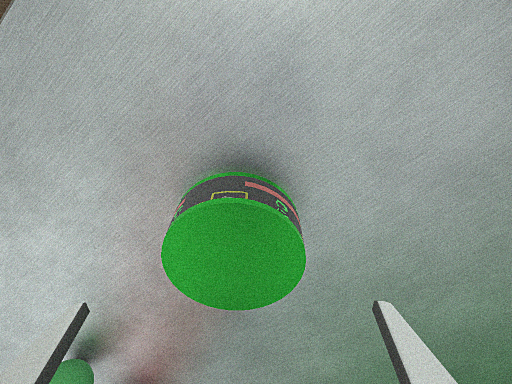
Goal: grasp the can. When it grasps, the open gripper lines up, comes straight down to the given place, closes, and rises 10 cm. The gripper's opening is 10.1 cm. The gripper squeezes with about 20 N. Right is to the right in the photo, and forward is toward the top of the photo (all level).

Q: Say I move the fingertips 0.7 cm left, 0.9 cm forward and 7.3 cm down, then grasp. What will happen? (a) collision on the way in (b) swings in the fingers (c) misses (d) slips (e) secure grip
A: c

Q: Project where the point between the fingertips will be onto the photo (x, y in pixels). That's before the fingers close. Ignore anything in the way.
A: [227, 182]
